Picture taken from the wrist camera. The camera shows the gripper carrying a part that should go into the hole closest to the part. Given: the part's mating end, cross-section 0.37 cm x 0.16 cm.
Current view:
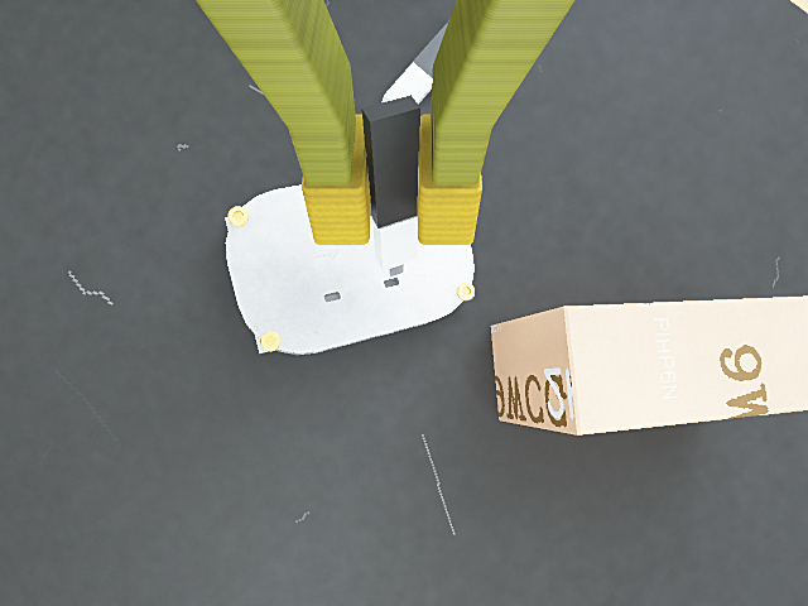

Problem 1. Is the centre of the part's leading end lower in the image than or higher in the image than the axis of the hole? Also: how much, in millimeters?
Higher, 0.3 mm
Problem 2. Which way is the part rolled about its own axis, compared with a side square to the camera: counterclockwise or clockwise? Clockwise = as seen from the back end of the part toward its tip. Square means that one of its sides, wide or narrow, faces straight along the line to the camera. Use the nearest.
Counterclockwise
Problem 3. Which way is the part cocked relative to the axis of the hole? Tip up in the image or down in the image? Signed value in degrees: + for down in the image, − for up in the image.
25
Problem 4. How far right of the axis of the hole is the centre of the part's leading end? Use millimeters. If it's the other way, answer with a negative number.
-1.3
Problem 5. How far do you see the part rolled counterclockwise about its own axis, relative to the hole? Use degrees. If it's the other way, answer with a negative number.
5
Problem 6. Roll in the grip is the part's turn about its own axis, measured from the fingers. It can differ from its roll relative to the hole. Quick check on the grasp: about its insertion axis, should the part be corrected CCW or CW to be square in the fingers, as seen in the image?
CW
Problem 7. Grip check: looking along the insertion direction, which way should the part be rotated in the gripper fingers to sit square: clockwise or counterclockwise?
Clockwise
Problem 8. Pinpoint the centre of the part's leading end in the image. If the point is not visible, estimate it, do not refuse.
[396, 272]
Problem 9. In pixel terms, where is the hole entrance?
[391, 282]
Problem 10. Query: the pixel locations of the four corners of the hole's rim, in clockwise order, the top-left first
[383, 280], [397, 277], [399, 284], [385, 288]
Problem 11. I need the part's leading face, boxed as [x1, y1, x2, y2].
[388, 267, 404, 277]
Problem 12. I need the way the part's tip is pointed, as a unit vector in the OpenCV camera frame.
[0.00, 0.53, 0.85]
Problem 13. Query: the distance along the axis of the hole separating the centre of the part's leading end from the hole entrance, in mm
12.1 mm
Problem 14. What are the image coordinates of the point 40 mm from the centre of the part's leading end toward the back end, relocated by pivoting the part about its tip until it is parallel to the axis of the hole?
[444, 226]
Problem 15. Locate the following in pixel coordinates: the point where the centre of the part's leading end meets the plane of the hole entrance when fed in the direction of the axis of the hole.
[386, 281]
